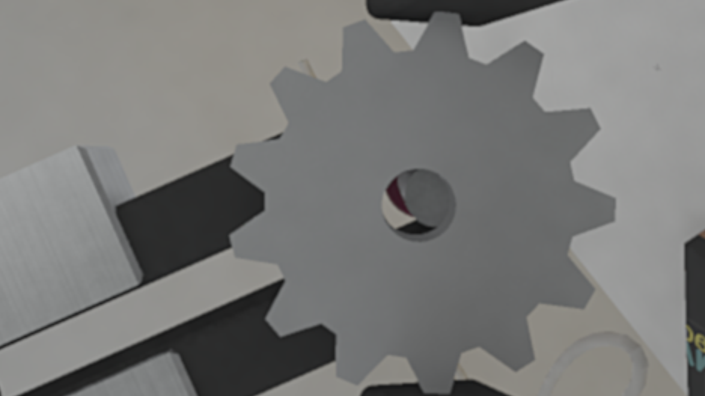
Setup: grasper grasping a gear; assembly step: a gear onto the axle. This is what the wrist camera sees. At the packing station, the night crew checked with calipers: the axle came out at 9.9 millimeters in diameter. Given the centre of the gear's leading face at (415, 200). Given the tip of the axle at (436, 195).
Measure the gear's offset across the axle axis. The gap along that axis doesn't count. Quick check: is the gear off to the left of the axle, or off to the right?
It's off to the left.
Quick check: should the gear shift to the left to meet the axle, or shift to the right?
It should shift to the right.
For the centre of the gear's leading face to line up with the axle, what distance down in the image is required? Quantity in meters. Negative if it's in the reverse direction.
-0.0005
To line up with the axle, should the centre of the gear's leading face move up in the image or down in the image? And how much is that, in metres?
0.0005 m up
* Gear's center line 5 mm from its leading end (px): (417, 203)
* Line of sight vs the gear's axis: 5.2 degrees
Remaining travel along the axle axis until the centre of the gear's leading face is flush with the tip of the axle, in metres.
Hard to tell from nearly end-on: roughly 0.0000 to 0.0090 m. A side view would help.
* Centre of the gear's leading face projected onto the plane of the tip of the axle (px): (413, 197)
